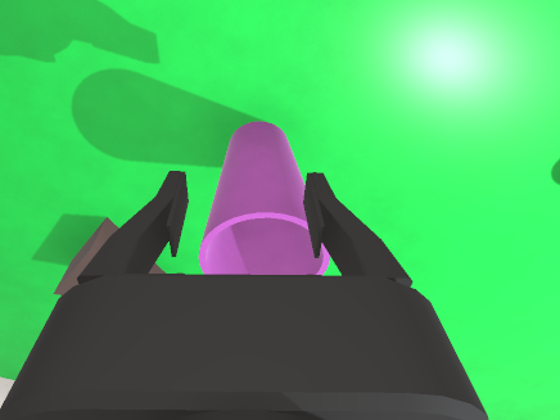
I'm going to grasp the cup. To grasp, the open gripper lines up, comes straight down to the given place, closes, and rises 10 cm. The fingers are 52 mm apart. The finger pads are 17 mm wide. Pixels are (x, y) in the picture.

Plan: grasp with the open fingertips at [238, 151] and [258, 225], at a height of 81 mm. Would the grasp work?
Yes.
